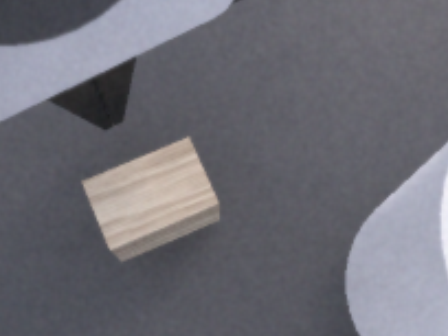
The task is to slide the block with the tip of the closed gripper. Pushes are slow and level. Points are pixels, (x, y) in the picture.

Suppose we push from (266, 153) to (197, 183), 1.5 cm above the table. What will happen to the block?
It slides along with almost no turn.
